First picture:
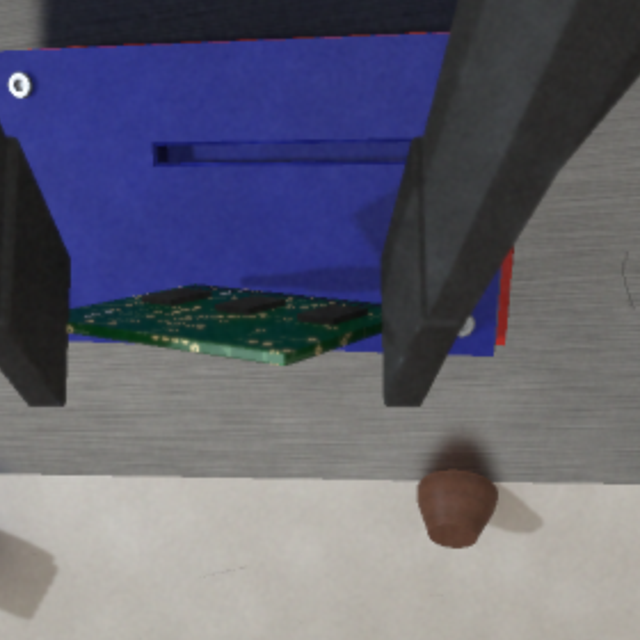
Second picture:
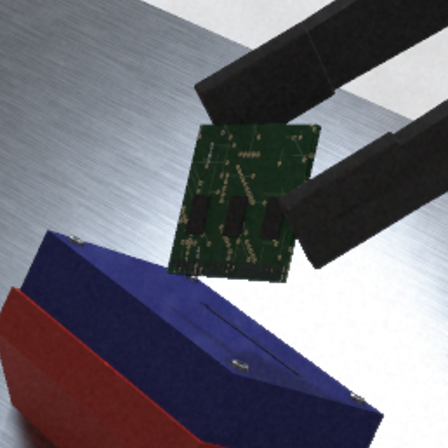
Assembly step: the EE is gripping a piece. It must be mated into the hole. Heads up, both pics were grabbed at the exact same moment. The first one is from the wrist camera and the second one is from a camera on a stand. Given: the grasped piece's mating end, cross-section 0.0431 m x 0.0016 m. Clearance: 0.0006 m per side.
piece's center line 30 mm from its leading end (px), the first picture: [184, 329]

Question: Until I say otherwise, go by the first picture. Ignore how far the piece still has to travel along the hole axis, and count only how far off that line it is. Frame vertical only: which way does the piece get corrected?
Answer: Toward the top

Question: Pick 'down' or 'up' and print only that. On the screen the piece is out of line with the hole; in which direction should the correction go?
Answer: up
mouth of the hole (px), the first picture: [281, 153]
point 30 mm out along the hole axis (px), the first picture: [230, 157]
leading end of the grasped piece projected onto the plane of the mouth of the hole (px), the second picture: [199, 330]
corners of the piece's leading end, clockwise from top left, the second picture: [166, 273], [280, 282], [285, 284], [171, 274]
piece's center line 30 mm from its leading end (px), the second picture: [252, 156]

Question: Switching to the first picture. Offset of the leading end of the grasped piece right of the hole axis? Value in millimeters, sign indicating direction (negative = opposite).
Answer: 7

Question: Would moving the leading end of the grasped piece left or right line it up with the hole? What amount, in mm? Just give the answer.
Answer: left, 7 mm
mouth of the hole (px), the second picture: [252, 339]
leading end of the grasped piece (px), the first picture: [302, 299]

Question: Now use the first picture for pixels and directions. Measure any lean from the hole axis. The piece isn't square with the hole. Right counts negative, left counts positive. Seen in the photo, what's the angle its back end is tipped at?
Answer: 20°

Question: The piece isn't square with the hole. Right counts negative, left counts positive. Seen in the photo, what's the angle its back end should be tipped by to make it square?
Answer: -20°
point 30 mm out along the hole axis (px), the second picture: [303, 230]
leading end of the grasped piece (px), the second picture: [224, 278]

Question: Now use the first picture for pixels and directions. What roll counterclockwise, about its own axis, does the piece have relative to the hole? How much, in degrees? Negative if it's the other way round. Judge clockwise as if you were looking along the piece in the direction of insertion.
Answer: -1

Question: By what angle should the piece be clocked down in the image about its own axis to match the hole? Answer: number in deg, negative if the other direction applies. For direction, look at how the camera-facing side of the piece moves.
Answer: -1
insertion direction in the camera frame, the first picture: [0.25, -0.36, 0.90]
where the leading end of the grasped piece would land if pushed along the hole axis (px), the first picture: [319, 287]
